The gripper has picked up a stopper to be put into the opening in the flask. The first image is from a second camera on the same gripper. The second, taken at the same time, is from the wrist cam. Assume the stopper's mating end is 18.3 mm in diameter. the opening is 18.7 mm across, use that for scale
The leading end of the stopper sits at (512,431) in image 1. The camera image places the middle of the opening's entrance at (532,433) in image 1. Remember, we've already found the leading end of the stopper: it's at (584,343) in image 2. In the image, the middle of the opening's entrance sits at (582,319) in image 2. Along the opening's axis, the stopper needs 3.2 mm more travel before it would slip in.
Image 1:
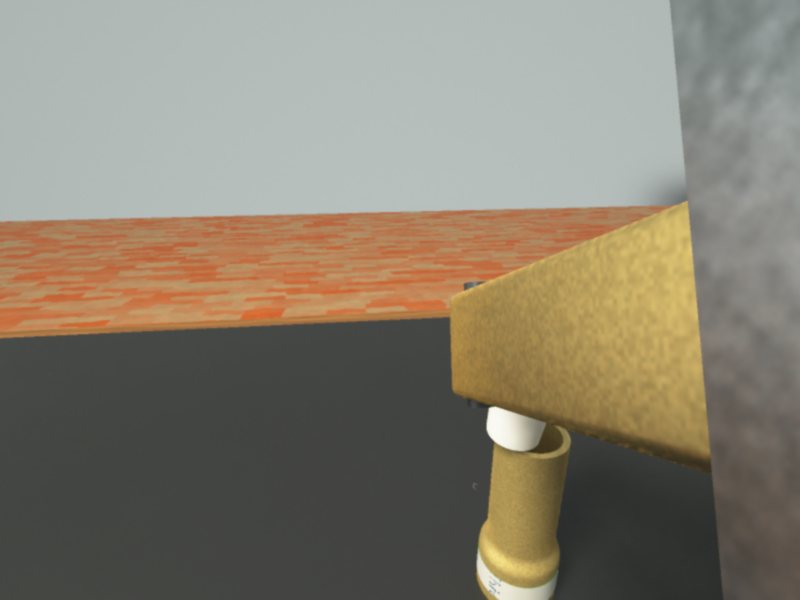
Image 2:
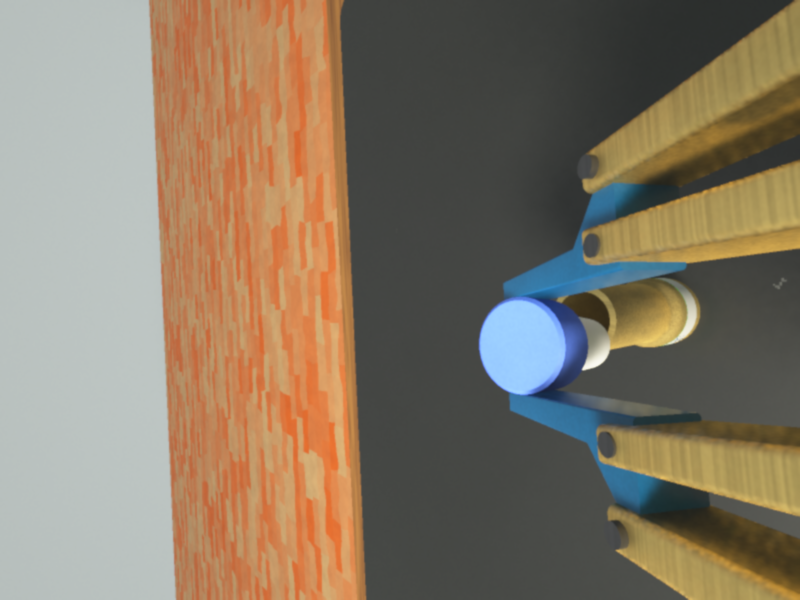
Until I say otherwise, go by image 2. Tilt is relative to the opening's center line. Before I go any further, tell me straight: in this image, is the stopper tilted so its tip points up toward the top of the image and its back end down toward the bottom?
No

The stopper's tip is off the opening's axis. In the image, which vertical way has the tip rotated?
Down

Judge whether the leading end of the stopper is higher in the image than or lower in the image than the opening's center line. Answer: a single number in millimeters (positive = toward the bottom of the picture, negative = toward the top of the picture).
8

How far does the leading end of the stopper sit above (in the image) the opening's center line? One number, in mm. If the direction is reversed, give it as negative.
-8

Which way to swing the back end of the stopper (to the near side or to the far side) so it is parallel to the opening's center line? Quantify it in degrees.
Far side, 6°

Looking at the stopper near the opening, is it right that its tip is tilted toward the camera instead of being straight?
No
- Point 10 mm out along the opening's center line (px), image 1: (535,406)
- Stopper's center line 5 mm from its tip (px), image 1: (516,418)
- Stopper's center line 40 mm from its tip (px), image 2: (517,345)
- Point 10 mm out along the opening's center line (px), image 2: (565,321)
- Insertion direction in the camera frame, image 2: [0.78, -0.03, 0.62]
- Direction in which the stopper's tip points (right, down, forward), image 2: [0.72, 0.05, 0.69]
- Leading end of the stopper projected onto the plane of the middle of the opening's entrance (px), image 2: (590,342)
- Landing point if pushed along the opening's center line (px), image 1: (512,440)
